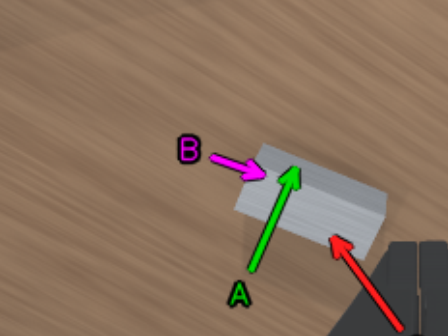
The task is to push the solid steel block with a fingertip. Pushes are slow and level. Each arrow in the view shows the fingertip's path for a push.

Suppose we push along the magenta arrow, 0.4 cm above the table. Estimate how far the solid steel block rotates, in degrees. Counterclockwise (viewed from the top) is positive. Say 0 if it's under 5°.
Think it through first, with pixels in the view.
The push goes from [213, 157] to [261, 174].
In the view, it goes mostly right.
The center of mass is at [313, 201]. Projected to the push's height, it's at [314, 194].
The push's line passes through the center of mass.
Pushing right, through the center of mass, slides it with almost no turn.
Answer: 0
